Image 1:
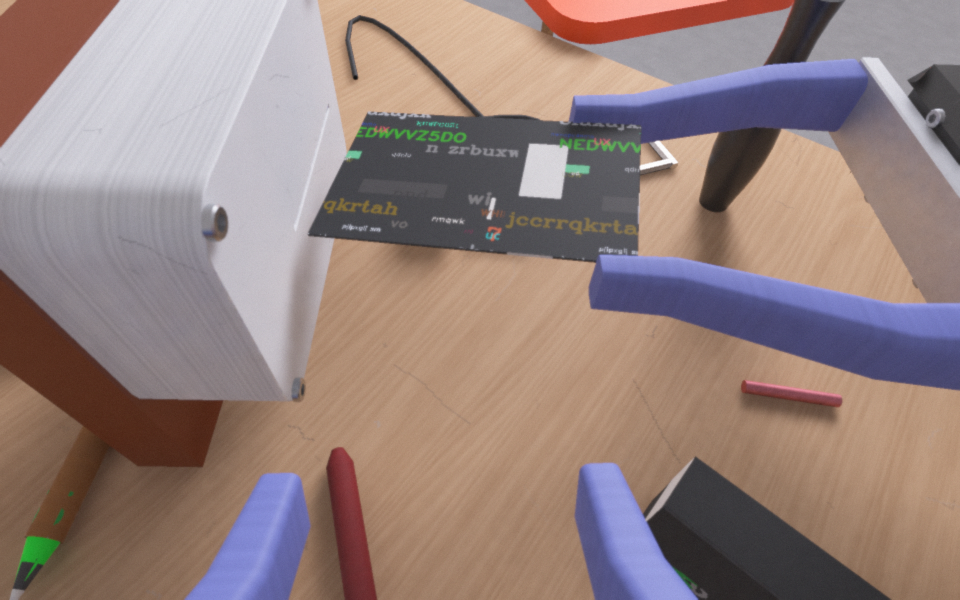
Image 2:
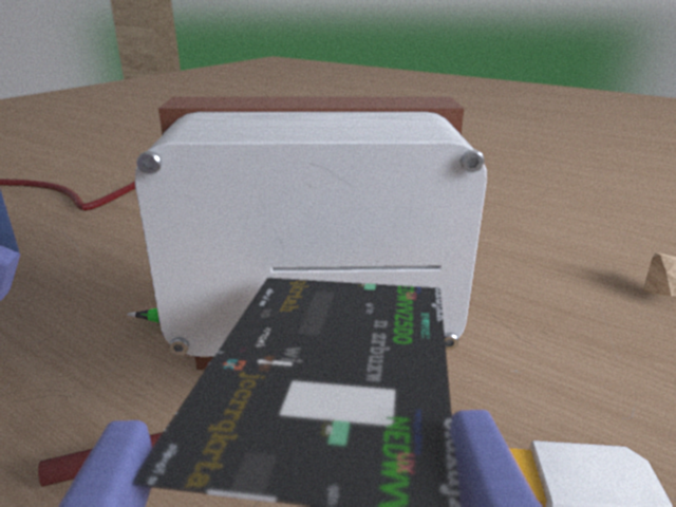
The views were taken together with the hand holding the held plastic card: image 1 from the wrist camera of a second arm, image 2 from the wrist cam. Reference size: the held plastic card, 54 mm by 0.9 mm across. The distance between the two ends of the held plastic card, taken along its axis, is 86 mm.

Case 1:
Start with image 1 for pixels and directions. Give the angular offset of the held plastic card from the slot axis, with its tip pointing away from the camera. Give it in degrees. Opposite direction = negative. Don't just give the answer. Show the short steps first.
If it were straight, the held plastic card would be seen about 77° from end-on
It's seen about 65° from end-on
Its back end leans 77 - 65 = 12° closer to the camera, so its tip points farther from the camera
=> 12
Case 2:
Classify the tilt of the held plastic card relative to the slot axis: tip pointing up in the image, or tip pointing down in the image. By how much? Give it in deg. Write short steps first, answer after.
Tip at (340,167)
50 mm back along its center line: (507,179)
If it were straight, that would be at (509,173)
The difference has a component of 5.9 px down in the image
At about 3.55 px/mm, that's 5.9 / 3.55 = 1.7 mm
Its back end leans asin(1.7 / 50) = 2° that way, so its tip points up in the image
=> Up, 2 degrees
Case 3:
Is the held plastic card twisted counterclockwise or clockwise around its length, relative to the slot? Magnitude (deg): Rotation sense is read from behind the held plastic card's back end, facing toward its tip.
Counterclockwise, 1 degree
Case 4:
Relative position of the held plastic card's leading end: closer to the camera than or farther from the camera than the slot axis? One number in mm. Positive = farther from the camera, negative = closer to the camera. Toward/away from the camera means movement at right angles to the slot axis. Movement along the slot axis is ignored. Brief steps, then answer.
Image 1: tip at (340,167), slot at (313,161)
Image 2: tip at (352,283), slot at (356,269)
Let g be the gap along the axis, d the offset away from image 1's camera, and s the offset downward in image 1
s ≈ 1.7 mm
In image 1 it looks 7.5 mm out along the axis: 0.97 g + 0.26 d = 7.5
In image 2 it looks -2.0 mm across the axis (right is positive): 0.66 d - 0.75 s = -2.0
Solving: g = 8.0 mm, d = -1.1 mm
=> -1.1
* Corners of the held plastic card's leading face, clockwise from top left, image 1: (366,113), (366,116), (309,232), (308,230)
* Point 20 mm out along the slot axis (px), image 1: (381,163)
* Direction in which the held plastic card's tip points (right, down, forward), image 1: [-0.98, -0.11, 0.17]
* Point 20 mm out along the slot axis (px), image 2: (361,302)
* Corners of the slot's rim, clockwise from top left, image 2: (275,268), (436,266), (436,269), (275,271)
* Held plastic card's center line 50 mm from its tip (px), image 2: (325,374)
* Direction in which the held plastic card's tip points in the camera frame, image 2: [0.14, -0.35, 0.92]
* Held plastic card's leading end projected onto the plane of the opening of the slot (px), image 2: (350,270)
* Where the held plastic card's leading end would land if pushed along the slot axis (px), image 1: (312,167)
